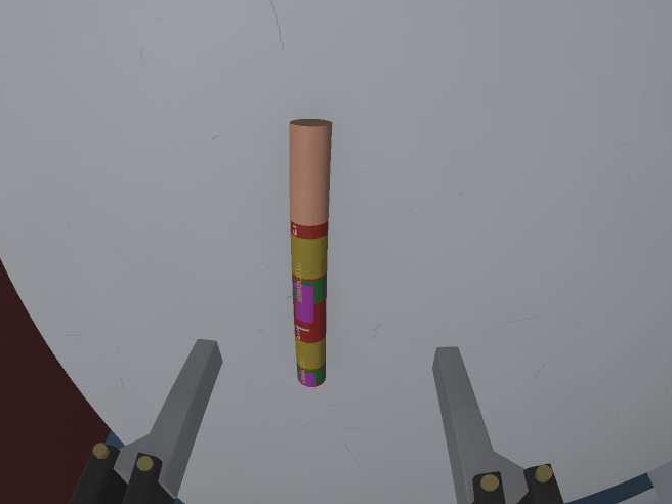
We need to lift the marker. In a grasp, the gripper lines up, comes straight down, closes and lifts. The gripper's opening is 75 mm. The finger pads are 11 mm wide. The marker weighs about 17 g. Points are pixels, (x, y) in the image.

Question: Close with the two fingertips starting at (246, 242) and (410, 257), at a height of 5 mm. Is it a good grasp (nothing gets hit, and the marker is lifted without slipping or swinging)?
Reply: Yes
